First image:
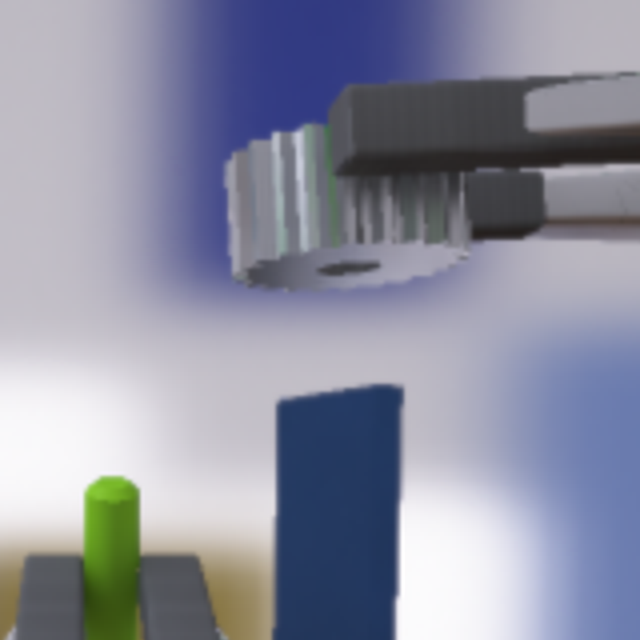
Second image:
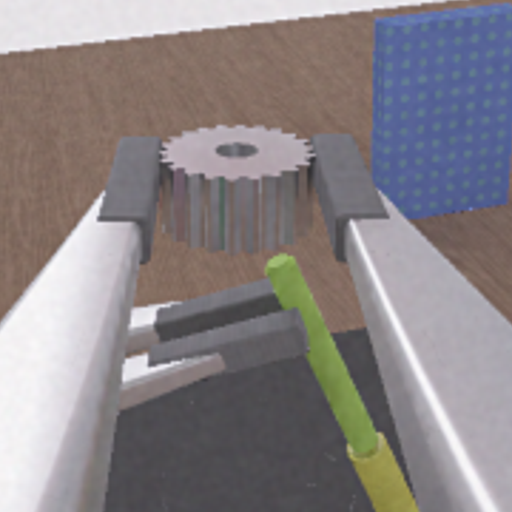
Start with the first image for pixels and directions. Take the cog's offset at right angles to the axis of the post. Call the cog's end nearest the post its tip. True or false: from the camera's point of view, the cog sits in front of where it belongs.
False
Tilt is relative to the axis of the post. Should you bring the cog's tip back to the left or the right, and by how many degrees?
The left, 6°
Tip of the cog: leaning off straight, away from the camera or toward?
Toward
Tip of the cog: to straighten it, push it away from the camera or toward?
Away
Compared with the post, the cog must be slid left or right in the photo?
Left
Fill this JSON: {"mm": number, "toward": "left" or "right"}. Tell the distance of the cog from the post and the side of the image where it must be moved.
{"mm": 31.5, "toward": "left"}
